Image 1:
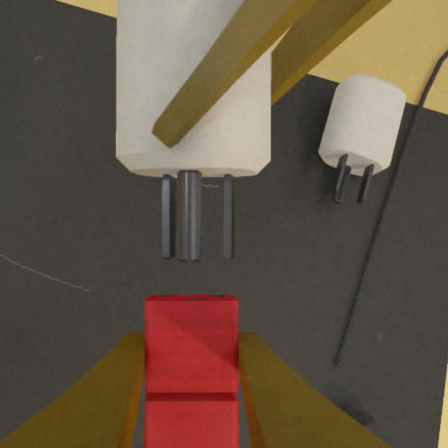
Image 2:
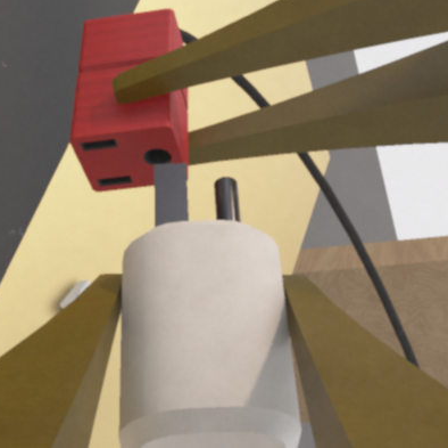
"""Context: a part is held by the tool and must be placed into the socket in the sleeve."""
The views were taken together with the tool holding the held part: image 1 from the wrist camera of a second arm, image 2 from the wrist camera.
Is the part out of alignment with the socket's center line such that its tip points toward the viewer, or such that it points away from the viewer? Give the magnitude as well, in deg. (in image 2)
1° away
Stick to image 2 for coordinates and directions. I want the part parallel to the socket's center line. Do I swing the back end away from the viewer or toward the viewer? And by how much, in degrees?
1° away
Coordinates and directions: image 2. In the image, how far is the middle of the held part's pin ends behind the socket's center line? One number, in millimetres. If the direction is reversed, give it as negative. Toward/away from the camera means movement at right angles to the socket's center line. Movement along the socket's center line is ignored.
-3.9
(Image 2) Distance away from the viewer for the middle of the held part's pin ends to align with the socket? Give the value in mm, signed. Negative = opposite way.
3.9
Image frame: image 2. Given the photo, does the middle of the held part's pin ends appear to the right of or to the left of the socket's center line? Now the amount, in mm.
13.8 mm right
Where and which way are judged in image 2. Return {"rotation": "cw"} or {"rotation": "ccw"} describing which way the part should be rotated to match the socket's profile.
{"rotation": "ccw"}
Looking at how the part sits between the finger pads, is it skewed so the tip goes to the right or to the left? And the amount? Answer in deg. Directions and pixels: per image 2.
3° left
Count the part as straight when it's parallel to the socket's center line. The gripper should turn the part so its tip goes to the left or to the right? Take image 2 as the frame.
So the tip goes to the right.
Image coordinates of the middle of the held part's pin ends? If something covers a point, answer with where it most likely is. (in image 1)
(194, 260)
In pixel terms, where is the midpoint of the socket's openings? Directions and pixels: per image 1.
(191, 297)
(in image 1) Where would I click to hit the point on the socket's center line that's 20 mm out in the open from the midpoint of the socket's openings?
(191, 206)
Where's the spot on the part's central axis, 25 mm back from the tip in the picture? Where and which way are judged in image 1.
(194, 135)
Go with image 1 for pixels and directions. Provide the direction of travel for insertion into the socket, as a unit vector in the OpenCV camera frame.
[0.00, 1.00, -0.05]
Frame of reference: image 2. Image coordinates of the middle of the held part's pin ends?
(196, 183)
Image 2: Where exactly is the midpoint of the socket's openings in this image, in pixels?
(130, 160)
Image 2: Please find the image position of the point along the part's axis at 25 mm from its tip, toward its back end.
(202, 292)
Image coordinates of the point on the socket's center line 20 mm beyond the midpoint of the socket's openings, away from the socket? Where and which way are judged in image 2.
(125, 241)
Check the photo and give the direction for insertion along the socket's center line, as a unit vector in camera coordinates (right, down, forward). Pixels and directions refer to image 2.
[0.00, -0.77, 0.64]
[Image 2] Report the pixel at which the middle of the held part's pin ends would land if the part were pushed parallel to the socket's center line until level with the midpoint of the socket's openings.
(196, 151)
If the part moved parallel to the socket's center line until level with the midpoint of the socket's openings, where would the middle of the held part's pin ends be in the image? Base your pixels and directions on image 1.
(194, 302)
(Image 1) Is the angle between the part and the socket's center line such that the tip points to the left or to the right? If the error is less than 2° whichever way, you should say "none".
none
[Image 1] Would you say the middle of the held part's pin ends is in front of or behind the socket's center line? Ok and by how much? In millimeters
14.3 mm in front
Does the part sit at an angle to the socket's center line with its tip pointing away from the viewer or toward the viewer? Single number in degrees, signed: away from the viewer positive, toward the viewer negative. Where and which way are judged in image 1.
2
